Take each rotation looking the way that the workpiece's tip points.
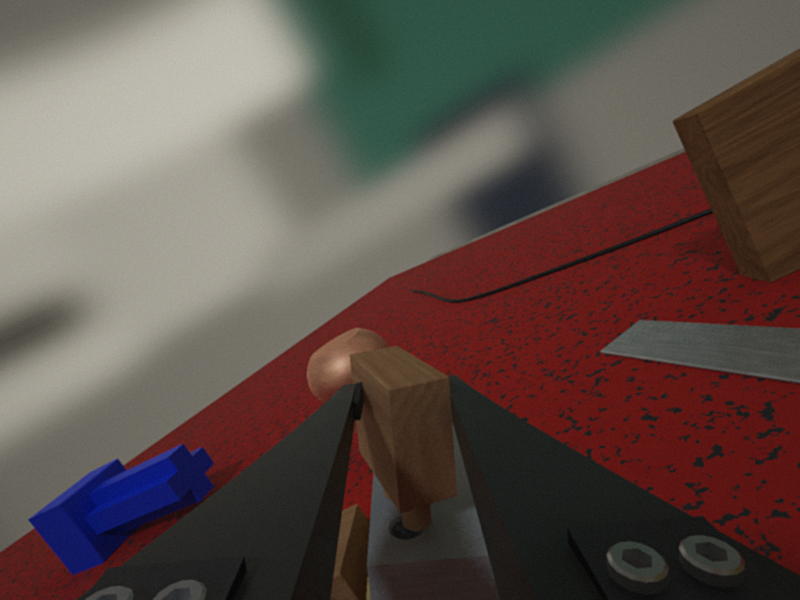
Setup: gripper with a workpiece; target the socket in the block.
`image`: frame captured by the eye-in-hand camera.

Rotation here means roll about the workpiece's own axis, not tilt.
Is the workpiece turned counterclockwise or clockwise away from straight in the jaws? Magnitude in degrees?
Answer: 20° counterclockwise
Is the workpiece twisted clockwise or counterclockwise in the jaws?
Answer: counterclockwise
